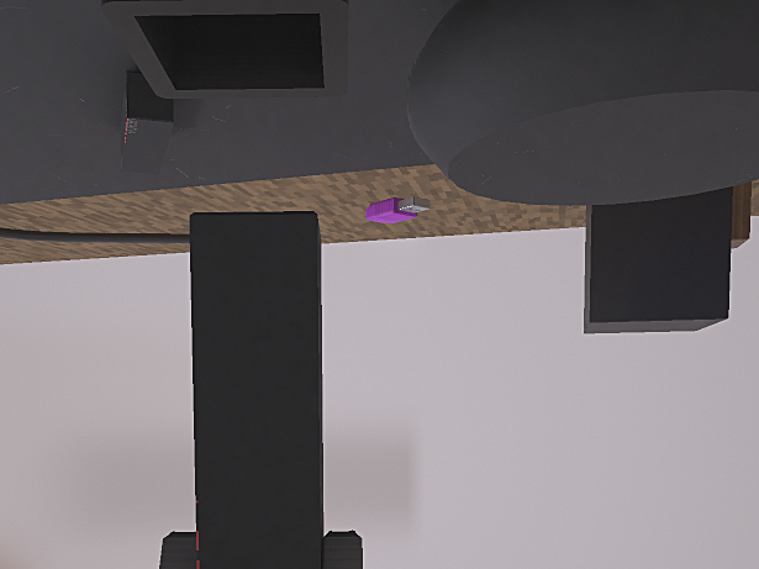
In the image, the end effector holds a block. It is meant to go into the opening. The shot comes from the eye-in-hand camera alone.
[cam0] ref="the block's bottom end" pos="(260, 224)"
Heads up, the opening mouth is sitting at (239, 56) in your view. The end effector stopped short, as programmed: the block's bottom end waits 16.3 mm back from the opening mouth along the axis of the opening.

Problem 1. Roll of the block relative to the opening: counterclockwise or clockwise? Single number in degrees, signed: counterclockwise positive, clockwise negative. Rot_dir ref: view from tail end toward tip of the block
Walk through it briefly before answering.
Across its tip, its midline runs from (204, 225) to (315, 223)
Matched to the opening, that would run from (204, 225) to (315, 223)
So it's rolled about 0°
=> 0
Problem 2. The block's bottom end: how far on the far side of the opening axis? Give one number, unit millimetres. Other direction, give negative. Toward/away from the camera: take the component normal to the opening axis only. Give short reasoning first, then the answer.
Tip at (260, 224), opening at (239, 56)
Gap along the axis ≈ 16.3 mm
Pushed straight in, it lands at (258, 85)
Its miss has a component of 28.6 px away from the camera
Scale that way ≈ 3.7 px/mm
Offset = 28.6 / 3.7 = 7.7 mm
=> 7.7
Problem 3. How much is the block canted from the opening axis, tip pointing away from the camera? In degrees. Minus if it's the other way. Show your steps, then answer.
If it were straight, the block would be seen about 78° from end-on
It's seen about 78° from end-on
Its tail end leans 78 - 78 = 0°
=> 0
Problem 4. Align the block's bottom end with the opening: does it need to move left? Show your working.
Tip at (260, 224), opening at (239, 56)
Gap along the axis ≈ 16.3 mm
Pushed straight in, it lands at (258, 85)
Its miss has a component of 18.5 px right
Scale that way ≈ 8.83 px/mm
Offset = 18.5 / 8.83 = 2.1 mm
=> Yes
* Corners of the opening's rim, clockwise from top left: (133, 15), (319, 13), (324, 88), (175, 90)
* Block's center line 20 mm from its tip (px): (262, 390)
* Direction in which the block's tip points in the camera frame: [-0.01, -1.00, -0.08]
